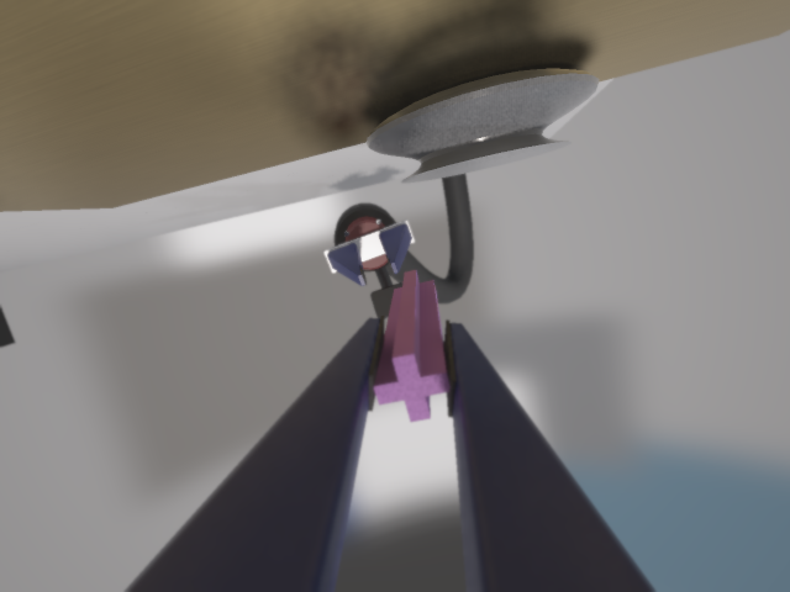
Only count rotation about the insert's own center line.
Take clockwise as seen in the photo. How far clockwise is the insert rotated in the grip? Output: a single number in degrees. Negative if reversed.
-16
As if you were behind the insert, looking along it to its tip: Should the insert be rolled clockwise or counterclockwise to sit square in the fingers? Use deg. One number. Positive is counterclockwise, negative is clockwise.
-16
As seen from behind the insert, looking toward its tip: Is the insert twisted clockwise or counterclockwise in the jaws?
Counterclockwise
